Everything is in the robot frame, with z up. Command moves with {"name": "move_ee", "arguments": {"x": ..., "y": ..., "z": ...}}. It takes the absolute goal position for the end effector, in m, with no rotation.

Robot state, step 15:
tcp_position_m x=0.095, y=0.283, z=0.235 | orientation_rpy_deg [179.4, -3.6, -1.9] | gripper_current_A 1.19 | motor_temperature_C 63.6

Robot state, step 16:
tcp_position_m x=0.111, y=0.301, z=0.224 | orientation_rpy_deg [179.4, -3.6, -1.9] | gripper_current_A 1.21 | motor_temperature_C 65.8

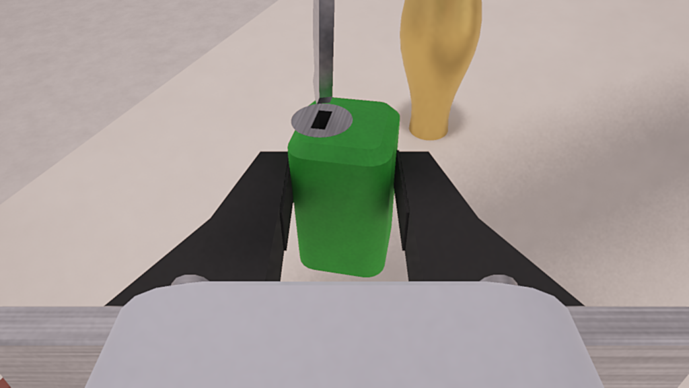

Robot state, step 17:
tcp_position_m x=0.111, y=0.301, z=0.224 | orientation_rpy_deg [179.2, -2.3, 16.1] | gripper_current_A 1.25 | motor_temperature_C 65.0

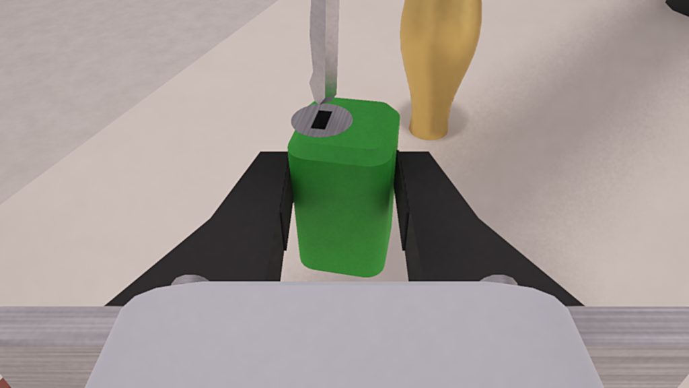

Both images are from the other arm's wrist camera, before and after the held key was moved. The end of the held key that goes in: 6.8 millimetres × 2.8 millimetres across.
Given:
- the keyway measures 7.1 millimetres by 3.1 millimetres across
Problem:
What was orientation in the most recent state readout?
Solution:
[179.2, -2.3, 16.1]
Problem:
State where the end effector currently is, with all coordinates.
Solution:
x=0.111, y=0.301, z=0.224
